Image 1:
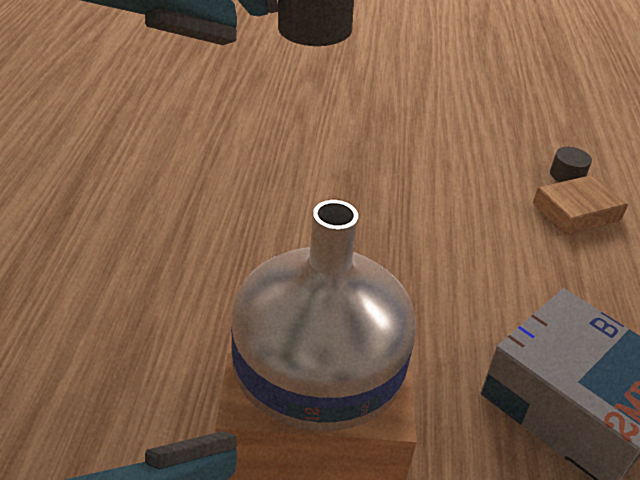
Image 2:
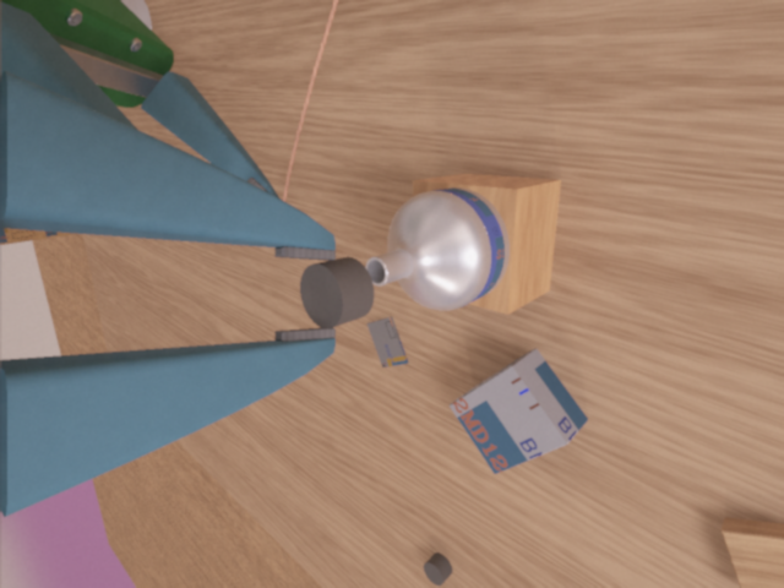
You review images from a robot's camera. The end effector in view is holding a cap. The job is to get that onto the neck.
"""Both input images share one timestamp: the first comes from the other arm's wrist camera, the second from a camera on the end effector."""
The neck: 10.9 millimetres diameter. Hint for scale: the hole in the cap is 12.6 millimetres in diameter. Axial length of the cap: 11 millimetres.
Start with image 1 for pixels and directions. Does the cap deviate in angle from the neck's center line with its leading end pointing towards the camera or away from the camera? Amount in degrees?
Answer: Away, 0.7 degrees
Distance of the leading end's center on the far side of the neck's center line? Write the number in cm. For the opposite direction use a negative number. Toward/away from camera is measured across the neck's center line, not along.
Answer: 2.43
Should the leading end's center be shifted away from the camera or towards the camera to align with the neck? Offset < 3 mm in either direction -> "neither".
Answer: Towards
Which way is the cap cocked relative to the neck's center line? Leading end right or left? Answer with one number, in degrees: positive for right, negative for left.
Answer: 2.4
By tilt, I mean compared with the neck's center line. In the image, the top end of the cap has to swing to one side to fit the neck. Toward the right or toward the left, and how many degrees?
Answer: Toward the right, 2.4°
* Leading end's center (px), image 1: [315, 29]
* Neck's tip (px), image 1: [335, 214]
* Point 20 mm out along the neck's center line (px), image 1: [343, 143]
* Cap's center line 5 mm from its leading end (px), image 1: [315, 9]
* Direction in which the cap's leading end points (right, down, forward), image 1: [-0.03, 0.75, 0.66]
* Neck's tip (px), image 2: [376, 271]
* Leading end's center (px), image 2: [352, 287]
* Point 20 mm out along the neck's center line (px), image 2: [334, 285]
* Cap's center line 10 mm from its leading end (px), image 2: [324, 295]
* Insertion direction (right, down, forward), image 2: [0.67, -0.26, 0.70]
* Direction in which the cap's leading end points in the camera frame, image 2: [0.68, -0.21, 0.70]
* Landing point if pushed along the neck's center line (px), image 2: [430, 261]
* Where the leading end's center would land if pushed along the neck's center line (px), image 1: [306, 153]
